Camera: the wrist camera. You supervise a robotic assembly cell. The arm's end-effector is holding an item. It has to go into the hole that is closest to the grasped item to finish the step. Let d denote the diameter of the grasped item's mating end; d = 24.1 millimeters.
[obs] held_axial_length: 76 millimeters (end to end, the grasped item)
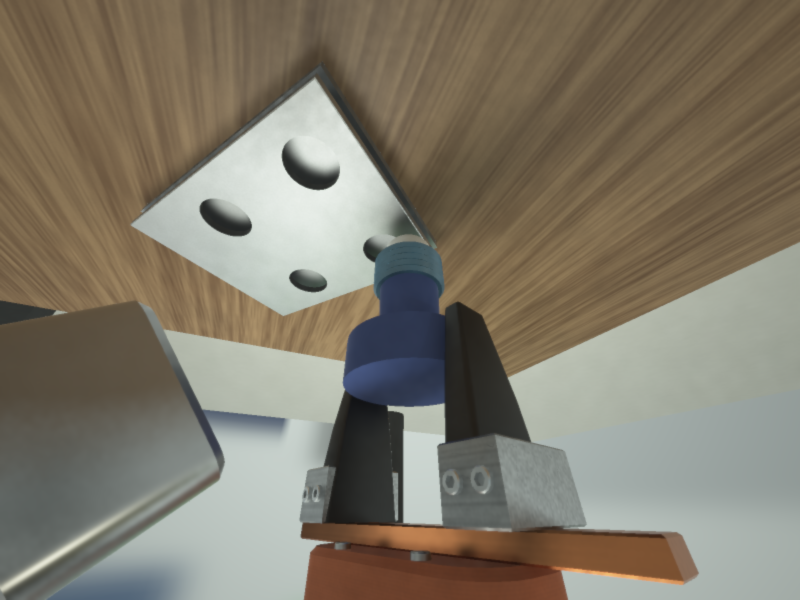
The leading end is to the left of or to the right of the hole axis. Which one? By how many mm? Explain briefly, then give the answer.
Leading end at [407, 250], hole at [384, 250]
Gap along the axis ≈ 9.6 mm
Pushed straight in, it lands at [408, 238]
Its miss has a component of 23.2 px to the right
Scale that way ≈ 1.73 px/mm
Offset = 23.2 / 1.73 = 13.4 mm
Answer: 13.4 mm right

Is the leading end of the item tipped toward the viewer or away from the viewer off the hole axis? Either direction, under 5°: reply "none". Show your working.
Leading end at [407, 250]
50 mm back along its center line: [409, 330]
If it were straight, that would be at [407, 331]
The difference has a component of 1.4 px toward the viewer
At about 1.09 px/mm, that's 1.4 / 1.09 = 1.3 mm
Its tail end leans asin(1.3 / 50) = 1° that way, so its leading end points away from the viewer
Answer: none

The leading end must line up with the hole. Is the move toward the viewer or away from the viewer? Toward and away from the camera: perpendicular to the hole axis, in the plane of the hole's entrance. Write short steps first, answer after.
Leading end at [407, 250], hole at [384, 250]
Gap along the axis ≈ 9.6 mm
Pushed straight in, it lands at [408, 238]
Its miss has a component of 13.0 px toward the viewer
Scale that way ≈ 1.27 px/mm
Offset = 13.0 / 1.27 = 10.2 mm
Answer: away
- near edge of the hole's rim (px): [384, 234]
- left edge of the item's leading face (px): [386, 250]
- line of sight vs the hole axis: 46°
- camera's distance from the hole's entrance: 17.5 cm
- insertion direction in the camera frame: [0.02, -0.83, 0.56]
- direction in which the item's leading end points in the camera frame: [0.00, -0.81, 0.58]
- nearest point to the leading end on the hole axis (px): [383, 262]
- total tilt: 2°
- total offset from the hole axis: 16.9 mm
